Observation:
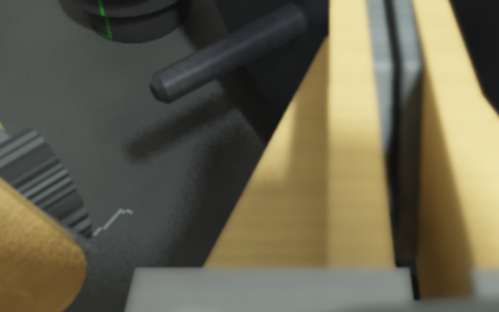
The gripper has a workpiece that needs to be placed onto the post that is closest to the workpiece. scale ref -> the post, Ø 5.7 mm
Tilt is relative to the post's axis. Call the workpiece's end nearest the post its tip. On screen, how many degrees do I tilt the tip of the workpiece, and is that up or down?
3°, down

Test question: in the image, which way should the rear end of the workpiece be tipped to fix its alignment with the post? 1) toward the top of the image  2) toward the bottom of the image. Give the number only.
1

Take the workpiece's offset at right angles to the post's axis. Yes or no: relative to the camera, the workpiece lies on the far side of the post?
Yes

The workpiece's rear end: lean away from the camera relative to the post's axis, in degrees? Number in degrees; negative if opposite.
-3

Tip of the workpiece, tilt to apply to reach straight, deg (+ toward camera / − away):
3°

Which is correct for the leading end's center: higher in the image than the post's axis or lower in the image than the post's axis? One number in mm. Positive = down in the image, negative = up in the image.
6

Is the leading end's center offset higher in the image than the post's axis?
No

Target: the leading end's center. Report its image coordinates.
(58, 182)

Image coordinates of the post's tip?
(154, 92)

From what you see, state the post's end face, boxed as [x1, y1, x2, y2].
[149, 83, 158, 100]

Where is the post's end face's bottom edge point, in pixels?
(158, 100)

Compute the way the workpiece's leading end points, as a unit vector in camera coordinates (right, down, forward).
[0.77, -0.43, 0.48]

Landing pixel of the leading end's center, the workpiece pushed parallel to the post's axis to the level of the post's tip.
(160, 127)
